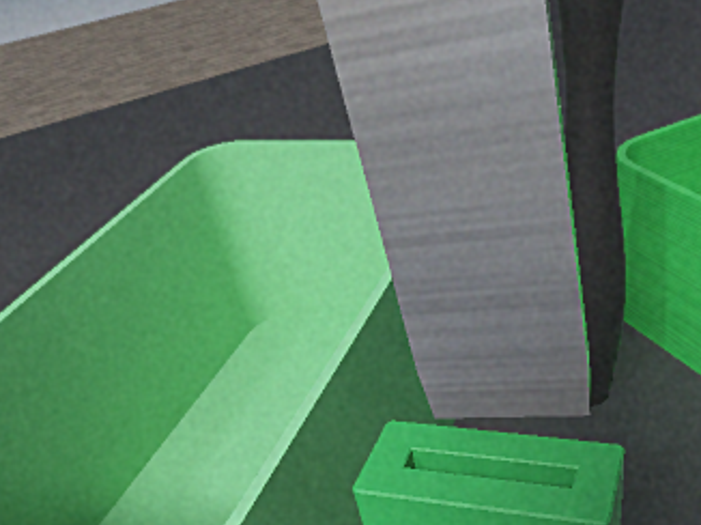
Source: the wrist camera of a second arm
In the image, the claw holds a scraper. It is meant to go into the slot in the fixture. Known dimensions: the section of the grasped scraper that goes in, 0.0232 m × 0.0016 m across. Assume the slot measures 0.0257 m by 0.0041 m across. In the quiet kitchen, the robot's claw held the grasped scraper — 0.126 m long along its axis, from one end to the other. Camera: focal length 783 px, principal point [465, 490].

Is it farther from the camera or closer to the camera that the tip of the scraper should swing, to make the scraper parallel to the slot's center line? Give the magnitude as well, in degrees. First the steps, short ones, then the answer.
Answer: If it were straight, the scraper would be seen about 51° from end-on
It's seen about 58° from end-on
Its top leans 58 - 51 = 7° farther from the camera, so its tip points closer to the camera
Final answer: farther, 7°

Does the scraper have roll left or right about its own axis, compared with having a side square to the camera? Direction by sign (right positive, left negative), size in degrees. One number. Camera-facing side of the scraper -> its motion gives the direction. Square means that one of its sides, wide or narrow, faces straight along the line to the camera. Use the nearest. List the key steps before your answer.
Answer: Across its tip, its midline runs from [435, 416] to [590, 413]
Square to the camera, that would run from [432, 431] to [589, 399]
So it's rolled about 19° left
Final answer: -19

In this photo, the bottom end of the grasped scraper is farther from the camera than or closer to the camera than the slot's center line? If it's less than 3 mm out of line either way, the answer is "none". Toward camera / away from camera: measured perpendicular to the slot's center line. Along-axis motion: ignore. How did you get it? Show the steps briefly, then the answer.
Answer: Tip at [510, 415], slot at [488, 466]
Gap along the axis ≈ 10.6 mm
Pushed straight in, it lands at [514, 471]
Its miss has a component of 6.9 px closer to the camera
Scale that way ≈ 4.63 px/mm
Offset = 6.9 / 4.63 = 1.5 mm
Final answer: none

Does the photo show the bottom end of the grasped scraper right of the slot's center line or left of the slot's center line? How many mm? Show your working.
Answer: Tip at [510, 415], slot at [488, 466]
Gap along the axis ≈ 10.6 mm
Pushed straight in, it lands at [514, 471]
Its miss has a component of 25.8 px right
Scale that way ≈ 6.77 px/mm
Offset = 25.8 / 6.77 = 3.8 mm
Final answer: right, 3.8 mm

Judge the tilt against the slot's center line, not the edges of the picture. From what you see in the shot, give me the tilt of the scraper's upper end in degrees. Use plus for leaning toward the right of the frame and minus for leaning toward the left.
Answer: -5°

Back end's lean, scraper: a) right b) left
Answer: b

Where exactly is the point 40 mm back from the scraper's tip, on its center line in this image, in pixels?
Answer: [450, 103]

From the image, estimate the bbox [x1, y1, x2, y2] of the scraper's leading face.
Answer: [434, 412, 590, 418]

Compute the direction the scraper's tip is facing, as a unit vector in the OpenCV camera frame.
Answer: [0.20, 0.77, 0.60]
